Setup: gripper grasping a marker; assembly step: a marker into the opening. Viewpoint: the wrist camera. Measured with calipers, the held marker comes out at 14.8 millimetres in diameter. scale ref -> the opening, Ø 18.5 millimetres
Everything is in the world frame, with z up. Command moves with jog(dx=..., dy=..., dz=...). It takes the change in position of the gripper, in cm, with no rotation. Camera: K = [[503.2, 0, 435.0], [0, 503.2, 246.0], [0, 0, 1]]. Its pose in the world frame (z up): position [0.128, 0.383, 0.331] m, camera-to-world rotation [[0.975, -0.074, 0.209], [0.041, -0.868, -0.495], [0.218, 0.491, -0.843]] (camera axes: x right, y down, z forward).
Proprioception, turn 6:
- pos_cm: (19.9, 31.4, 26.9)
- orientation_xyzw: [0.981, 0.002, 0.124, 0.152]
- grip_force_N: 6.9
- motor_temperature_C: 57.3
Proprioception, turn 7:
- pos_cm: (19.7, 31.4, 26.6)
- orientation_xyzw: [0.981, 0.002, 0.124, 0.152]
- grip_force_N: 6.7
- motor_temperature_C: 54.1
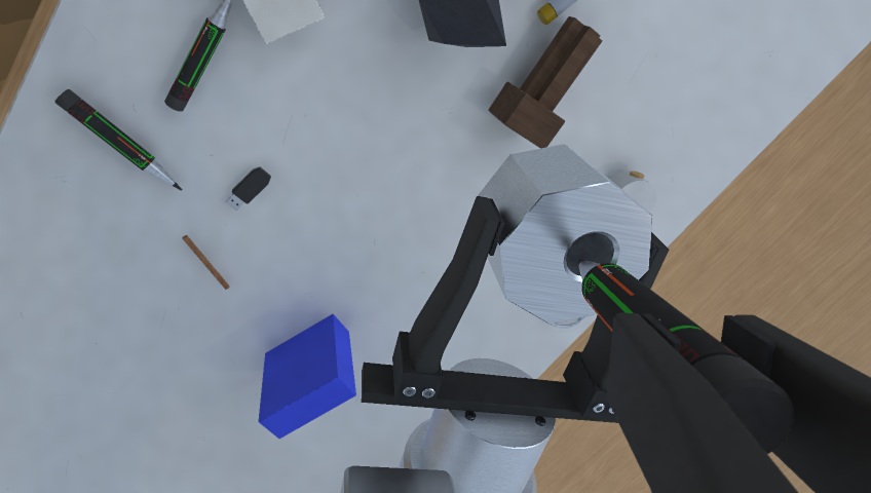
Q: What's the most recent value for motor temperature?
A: 54.1 C

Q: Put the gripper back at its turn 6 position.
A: jog(dx=0.2, dy=0.0, dz=0.3)

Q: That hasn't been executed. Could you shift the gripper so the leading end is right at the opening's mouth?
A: jog(dx=0.6, dy=0.0, dz=-0.2)
